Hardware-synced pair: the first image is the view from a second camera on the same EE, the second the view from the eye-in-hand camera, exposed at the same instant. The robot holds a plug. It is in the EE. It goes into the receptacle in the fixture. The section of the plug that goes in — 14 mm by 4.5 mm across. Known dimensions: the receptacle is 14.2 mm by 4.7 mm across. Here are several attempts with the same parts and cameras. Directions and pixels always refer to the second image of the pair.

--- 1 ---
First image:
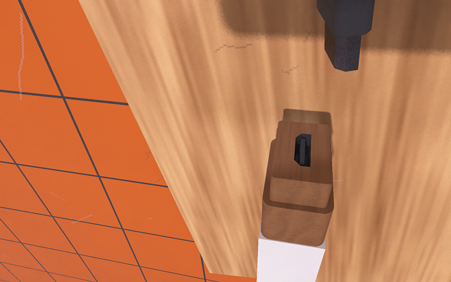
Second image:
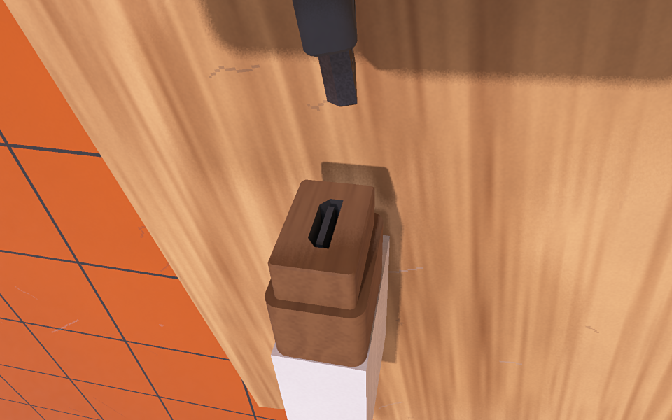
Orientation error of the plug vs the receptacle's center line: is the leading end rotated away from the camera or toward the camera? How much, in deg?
Toward, 2.4°
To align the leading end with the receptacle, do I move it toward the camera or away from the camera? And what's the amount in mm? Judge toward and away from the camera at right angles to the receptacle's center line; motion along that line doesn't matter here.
Away, 1.3 mm
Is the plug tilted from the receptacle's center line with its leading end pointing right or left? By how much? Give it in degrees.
Right, 7.3°
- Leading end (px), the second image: (342, 85)

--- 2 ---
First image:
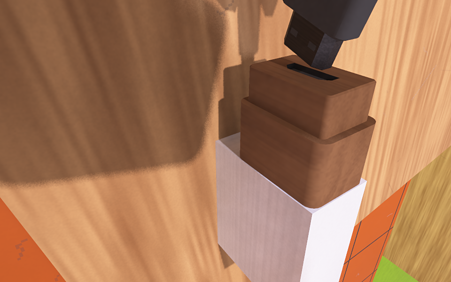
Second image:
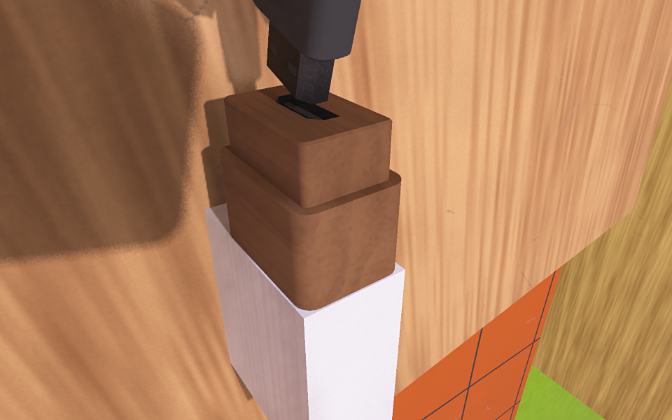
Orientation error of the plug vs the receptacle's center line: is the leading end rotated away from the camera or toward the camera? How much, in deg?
Away, 16.6°
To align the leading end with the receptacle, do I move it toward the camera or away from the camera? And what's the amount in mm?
Toward, 1.6 mm
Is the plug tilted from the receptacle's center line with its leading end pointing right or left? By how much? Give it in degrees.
Left, 8.1°
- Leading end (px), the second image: (292, 80)
